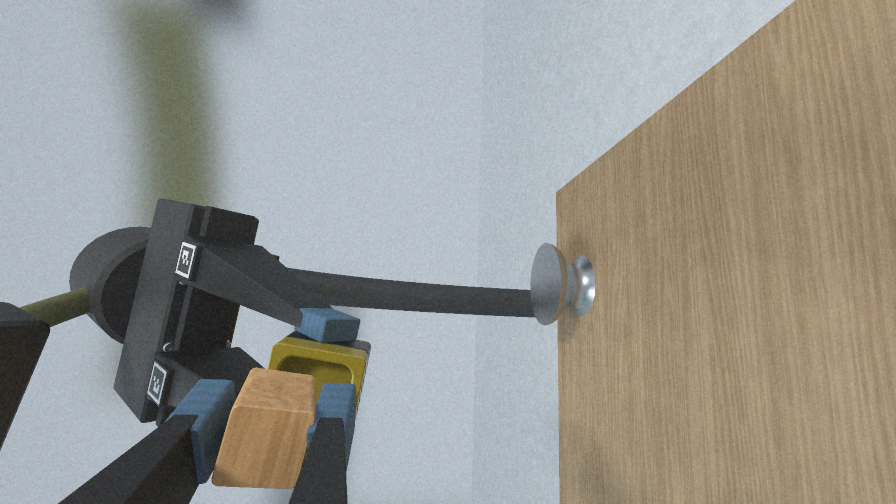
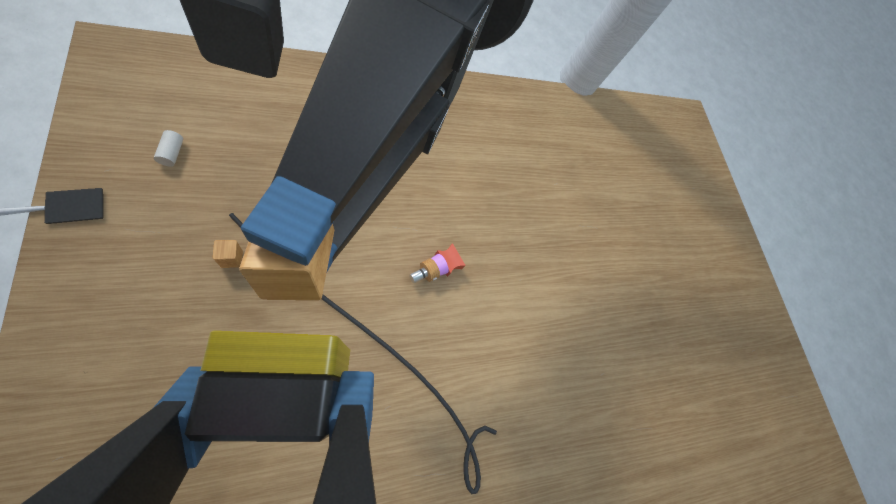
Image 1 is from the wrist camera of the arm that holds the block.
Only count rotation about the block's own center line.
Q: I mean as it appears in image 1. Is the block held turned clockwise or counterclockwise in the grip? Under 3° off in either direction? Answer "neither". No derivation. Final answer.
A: clockwise
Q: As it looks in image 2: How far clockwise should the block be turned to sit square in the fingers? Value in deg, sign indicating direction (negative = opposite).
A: 11
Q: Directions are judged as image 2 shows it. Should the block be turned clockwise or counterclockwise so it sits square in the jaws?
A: clockwise
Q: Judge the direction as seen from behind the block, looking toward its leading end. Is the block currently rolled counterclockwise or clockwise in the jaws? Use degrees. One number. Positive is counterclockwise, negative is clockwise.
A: -11
